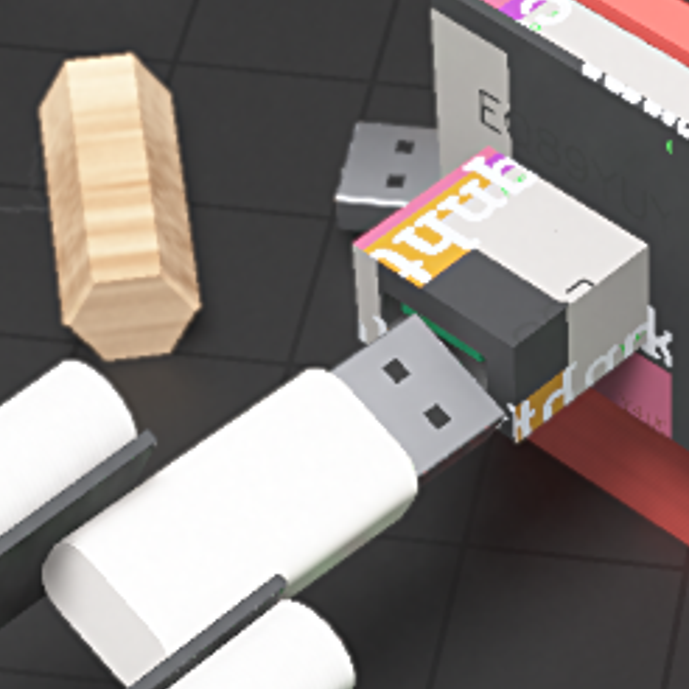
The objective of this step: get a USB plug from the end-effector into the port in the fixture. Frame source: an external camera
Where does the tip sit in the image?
(453, 374)
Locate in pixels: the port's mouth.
(435, 343)
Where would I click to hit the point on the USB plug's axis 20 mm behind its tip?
(291, 488)
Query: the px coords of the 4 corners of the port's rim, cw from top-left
(382, 290), (485, 357), (487, 396), (385, 329)
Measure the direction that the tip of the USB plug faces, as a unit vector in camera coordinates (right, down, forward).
[0.63, -0.51, 0.59]
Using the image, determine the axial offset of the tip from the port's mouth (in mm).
2
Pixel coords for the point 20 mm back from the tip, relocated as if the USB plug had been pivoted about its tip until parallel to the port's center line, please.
(287, 500)
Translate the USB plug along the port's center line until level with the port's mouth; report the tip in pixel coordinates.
(466, 364)
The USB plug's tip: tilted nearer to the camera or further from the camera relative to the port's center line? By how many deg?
5 deg further
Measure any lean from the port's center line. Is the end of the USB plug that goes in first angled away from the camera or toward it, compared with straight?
away
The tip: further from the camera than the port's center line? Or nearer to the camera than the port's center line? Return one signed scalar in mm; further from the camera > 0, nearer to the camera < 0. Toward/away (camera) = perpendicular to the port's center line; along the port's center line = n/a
-2
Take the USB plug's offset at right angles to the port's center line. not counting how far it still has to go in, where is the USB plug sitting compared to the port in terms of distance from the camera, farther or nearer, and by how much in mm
nearer, 2 mm
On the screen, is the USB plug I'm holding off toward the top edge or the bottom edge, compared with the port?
bottom
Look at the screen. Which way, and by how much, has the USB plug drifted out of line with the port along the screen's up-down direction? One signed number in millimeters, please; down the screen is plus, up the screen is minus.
+3 mm
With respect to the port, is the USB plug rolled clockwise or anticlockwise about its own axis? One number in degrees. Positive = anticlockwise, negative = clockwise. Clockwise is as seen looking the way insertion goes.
-25
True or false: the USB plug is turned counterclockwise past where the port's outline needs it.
False
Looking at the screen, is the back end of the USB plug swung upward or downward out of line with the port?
upward
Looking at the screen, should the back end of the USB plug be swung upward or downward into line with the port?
downward
